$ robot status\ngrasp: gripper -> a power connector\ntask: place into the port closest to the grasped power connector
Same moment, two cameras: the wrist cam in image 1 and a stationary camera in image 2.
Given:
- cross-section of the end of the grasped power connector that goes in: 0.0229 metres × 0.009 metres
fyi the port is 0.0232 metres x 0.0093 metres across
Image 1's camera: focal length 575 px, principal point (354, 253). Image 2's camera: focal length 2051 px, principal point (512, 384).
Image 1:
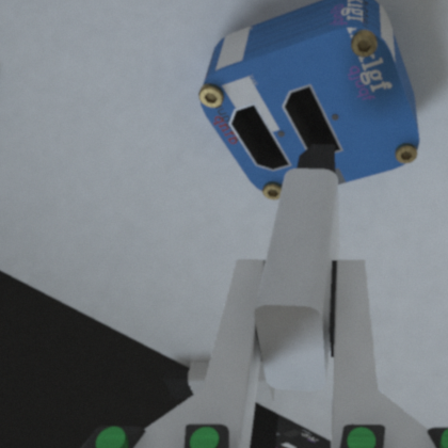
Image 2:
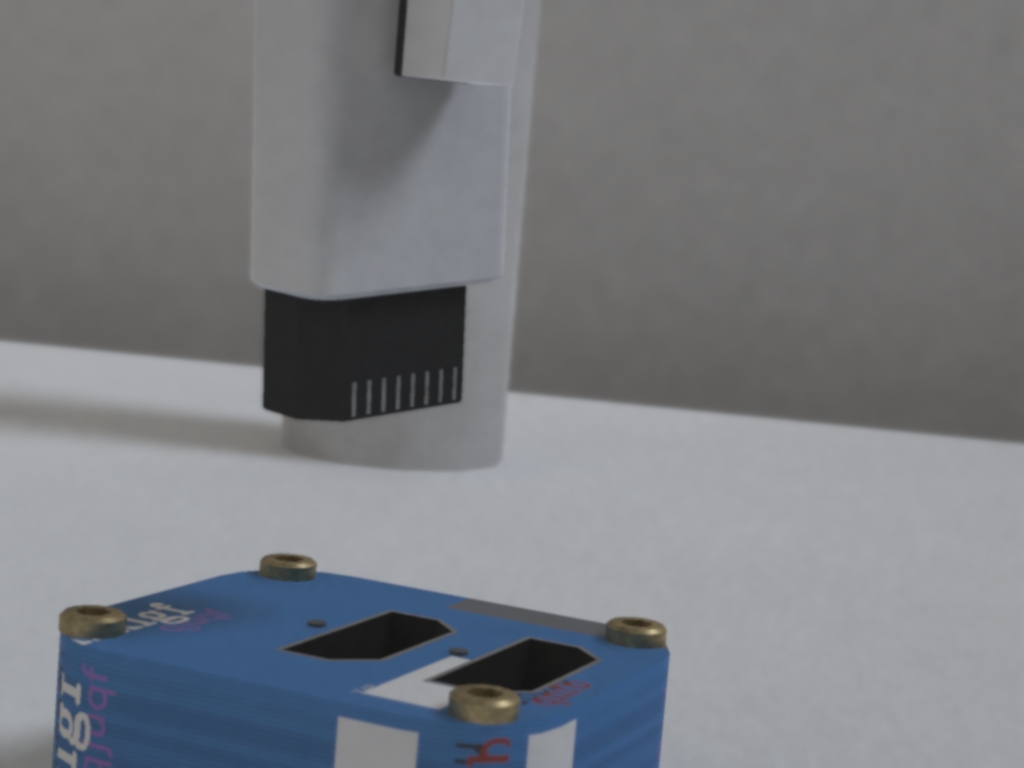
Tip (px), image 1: (318, 181)
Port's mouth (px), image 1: (311, 124)
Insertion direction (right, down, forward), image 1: [0.00, -0.76, 0.65]
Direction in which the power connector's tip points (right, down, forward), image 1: [0.05, -0.69, 0.72]
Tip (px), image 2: (376, 404)
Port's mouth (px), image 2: (378, 637)
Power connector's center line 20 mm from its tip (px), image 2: (381, 214)
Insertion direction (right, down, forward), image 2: [-0.08, 0.99, 0.11]
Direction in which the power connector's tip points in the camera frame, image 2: [-0.04, 0.98, 0.21]
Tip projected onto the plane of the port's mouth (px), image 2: (358, 631)
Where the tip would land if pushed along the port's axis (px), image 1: (322, 124)

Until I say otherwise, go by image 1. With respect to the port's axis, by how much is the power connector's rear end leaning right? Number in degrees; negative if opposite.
-3

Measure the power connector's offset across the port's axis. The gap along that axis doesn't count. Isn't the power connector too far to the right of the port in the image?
Yes

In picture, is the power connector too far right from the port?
Yes

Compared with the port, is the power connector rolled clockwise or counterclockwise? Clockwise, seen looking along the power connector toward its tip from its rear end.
Clockwise

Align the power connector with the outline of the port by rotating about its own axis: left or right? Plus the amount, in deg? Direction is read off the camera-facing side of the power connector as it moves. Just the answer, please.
20 degrees left

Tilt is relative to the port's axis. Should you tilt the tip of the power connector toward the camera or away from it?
toward

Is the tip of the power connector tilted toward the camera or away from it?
away

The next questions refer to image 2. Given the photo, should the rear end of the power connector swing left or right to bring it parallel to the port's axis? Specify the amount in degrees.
3 degrees right

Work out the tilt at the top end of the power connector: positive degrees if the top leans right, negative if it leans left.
-3°
